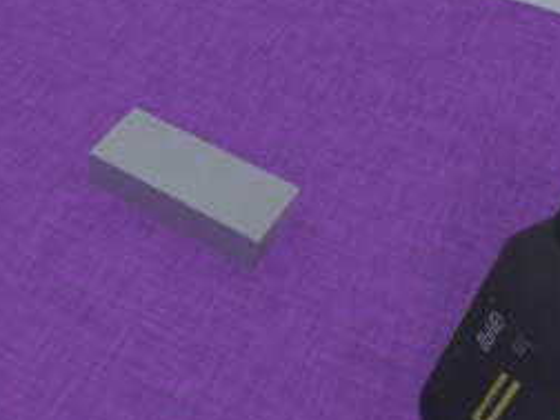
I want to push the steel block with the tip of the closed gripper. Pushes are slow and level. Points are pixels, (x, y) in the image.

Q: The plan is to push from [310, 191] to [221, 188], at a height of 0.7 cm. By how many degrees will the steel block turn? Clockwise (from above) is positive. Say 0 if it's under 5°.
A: 14
